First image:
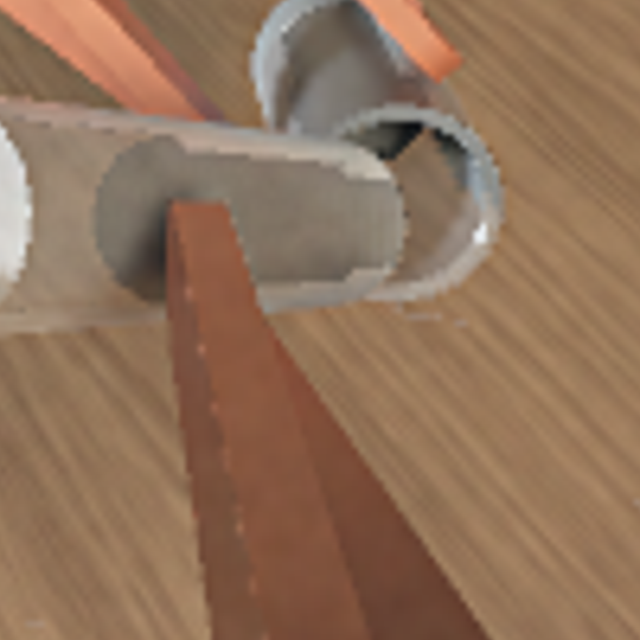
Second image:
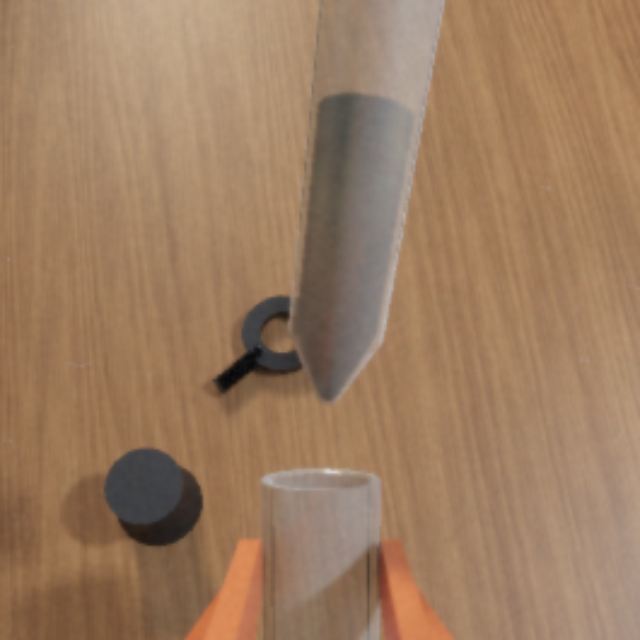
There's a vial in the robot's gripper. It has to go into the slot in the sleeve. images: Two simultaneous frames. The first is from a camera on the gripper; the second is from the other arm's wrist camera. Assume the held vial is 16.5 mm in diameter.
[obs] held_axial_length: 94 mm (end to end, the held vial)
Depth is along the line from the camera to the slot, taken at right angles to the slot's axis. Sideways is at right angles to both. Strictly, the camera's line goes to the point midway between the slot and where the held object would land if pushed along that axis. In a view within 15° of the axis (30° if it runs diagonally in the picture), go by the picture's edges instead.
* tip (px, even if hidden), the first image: [371, 223]
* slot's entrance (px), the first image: [398, 205]
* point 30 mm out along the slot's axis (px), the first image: [443, 313]
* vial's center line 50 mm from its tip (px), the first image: [183, 219]
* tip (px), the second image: [326, 398]
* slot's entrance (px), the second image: [320, 479]
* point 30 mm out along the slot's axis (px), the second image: [320, 323]
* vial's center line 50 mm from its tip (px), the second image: [363, 129]
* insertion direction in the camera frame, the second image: [0.00, 0.99, 0.13]
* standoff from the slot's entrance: 16.4 mm
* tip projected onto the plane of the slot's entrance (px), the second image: [326, 485]
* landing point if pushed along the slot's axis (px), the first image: [351, 169]
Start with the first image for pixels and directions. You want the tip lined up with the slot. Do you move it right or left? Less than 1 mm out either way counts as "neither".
right
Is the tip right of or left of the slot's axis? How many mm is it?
left, 3.3 mm
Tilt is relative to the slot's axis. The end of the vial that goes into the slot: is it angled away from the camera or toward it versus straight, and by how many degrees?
Away from the camera, 29°
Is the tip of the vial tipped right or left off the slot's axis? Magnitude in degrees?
right, 16°
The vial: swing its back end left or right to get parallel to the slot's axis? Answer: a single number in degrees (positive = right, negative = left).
+16
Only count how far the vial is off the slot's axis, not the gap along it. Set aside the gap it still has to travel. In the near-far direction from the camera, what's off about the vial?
It's too near the camera.
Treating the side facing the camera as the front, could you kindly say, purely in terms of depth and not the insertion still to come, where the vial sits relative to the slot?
In front of it
